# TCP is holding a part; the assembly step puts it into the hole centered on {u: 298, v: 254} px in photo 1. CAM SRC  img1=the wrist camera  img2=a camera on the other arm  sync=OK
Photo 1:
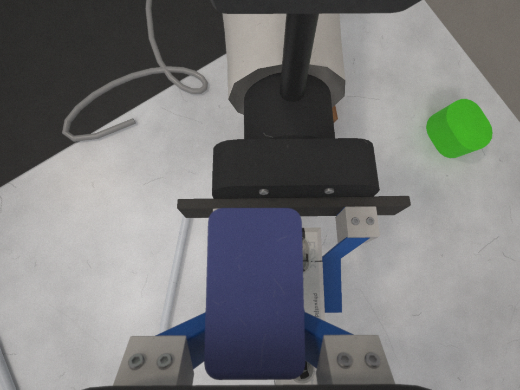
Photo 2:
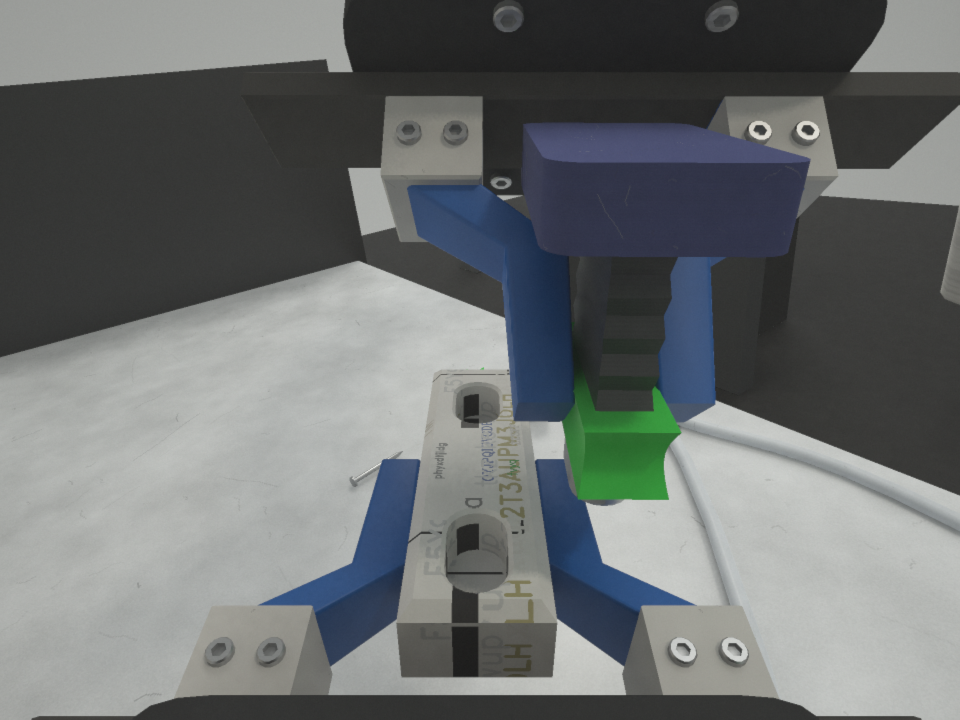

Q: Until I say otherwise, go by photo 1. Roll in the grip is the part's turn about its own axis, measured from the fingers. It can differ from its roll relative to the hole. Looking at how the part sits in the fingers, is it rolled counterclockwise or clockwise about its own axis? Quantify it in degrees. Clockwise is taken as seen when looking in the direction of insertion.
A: 0°

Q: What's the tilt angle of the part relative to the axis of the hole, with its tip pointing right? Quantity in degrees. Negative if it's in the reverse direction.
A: 0

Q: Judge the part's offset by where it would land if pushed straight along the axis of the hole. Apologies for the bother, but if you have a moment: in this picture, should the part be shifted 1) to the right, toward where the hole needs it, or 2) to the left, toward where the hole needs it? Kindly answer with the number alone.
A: 1

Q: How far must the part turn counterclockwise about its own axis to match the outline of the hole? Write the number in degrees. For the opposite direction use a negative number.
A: 1

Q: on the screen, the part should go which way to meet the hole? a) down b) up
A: b

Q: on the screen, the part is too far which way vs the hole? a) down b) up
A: a
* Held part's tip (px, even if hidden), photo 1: (255, 273)
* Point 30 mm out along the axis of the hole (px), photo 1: (307, 256)
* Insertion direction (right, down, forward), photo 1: [-0.01, 0.17, 0.99]
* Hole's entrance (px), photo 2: (476, 546)
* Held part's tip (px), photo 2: (595, 473)
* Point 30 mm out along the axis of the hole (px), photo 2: (476, 402)
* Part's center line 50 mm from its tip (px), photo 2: (626, 196)
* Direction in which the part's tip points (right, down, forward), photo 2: [0.00, 0.89, 0.45]
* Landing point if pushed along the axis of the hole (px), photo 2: (590, 514)
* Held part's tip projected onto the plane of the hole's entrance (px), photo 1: (255, 272)

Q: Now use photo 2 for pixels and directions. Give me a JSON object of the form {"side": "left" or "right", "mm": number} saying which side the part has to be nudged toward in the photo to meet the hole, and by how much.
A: {"side": "left", "mm": 20.6}

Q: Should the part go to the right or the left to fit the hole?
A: It should go to the left.
